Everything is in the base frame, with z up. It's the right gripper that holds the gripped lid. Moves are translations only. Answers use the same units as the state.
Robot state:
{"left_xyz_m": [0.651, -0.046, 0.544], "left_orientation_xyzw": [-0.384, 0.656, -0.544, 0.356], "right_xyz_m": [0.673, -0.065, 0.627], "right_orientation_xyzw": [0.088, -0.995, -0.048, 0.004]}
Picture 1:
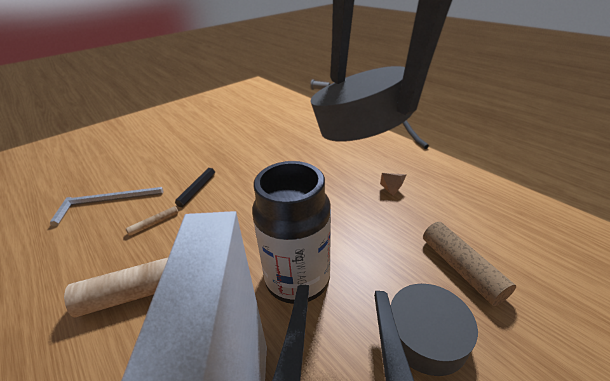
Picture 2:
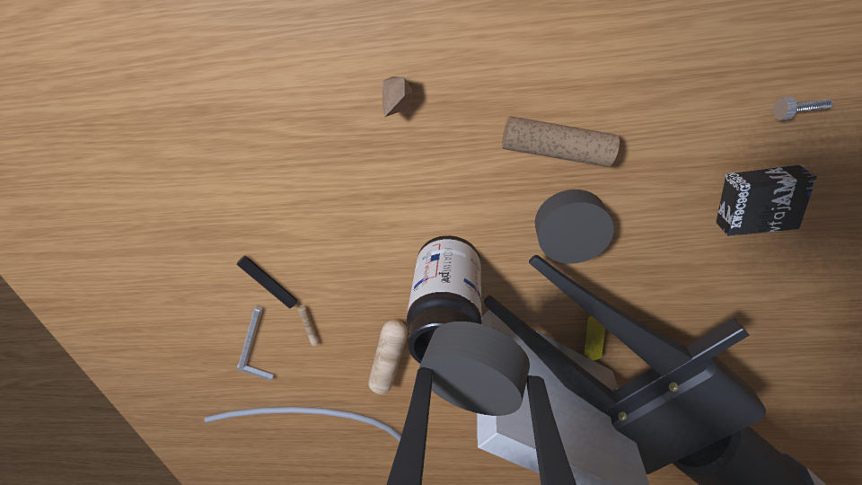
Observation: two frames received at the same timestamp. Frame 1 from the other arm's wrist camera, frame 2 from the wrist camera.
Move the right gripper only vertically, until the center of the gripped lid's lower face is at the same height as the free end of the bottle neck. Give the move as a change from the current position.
[0.000, 0.000, -0.026]

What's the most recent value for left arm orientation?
[-0.384, 0.656, -0.544, 0.356]

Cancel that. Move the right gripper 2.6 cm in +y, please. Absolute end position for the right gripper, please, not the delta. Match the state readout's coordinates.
[0.673, -0.039, 0.627]
